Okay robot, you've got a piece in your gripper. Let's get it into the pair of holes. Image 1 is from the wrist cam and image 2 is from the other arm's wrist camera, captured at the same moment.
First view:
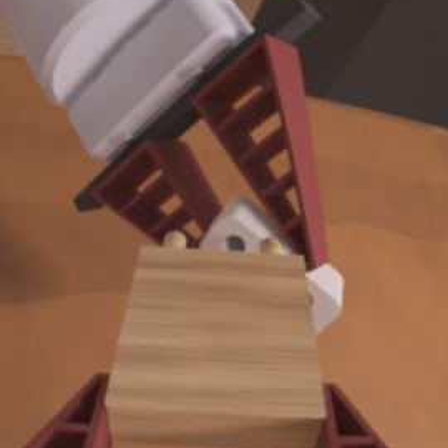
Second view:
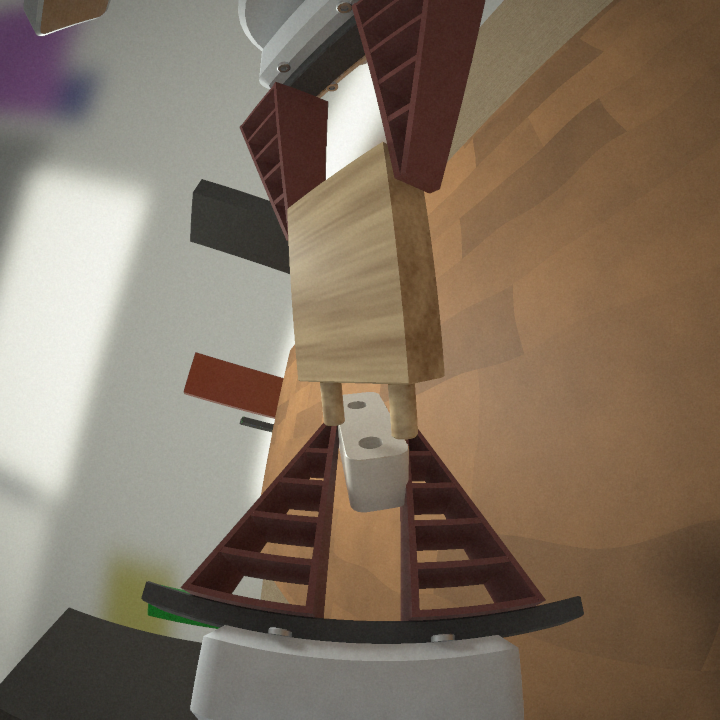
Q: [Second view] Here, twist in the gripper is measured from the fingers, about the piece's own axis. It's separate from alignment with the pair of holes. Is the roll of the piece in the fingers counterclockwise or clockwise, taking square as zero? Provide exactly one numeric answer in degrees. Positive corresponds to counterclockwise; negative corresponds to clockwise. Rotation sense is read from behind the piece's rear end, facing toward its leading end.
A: -1

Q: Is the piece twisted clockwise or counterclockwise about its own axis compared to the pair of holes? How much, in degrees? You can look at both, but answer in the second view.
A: counterclockwise, 33 degrees

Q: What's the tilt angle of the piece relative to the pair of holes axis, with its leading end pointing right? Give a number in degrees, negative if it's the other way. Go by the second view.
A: 1

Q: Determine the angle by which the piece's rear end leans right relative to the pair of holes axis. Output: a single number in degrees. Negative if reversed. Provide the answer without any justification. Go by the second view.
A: -1
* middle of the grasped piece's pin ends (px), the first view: (222, 241)
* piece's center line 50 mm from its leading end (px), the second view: (349, 234)

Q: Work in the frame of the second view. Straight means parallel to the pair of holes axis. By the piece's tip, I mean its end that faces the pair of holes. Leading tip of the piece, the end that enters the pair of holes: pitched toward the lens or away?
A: Toward the lens

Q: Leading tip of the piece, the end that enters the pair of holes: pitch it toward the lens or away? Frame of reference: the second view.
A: Away
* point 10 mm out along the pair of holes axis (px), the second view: (361, 391)
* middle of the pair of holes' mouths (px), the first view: (269, 273)

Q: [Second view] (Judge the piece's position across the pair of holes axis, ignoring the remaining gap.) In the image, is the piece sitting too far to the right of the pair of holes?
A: Yes

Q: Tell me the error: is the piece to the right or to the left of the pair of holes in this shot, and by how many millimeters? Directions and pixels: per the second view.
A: To the right, 1 millimeter
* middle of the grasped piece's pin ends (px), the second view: (365, 429)
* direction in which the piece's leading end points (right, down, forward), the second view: [0.08, 1.00, 0.03]
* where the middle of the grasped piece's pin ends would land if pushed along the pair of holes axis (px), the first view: (227, 233)
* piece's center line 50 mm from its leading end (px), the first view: (216, 373)
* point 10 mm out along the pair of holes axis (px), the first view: (263, 289)
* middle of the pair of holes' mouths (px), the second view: (363, 421)

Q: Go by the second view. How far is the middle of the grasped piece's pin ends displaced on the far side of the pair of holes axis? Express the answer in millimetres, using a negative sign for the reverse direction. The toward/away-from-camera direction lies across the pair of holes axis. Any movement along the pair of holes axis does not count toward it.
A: -17
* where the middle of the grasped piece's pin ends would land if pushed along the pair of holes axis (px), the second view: (367, 450)
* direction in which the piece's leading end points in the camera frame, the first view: [0.06, -0.61, 0.79]
